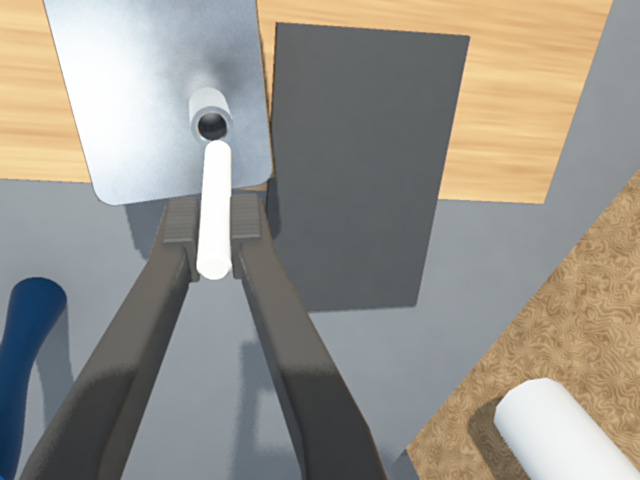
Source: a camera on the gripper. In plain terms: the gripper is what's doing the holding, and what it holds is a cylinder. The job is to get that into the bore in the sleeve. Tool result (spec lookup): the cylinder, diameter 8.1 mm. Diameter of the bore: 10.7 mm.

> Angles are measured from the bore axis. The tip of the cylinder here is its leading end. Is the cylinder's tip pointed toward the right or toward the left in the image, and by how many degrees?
Toward the right, 6.6°
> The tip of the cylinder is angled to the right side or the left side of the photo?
It is angled to the right side.
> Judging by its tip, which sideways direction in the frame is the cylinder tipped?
Right
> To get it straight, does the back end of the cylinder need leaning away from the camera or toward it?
Toward the camera
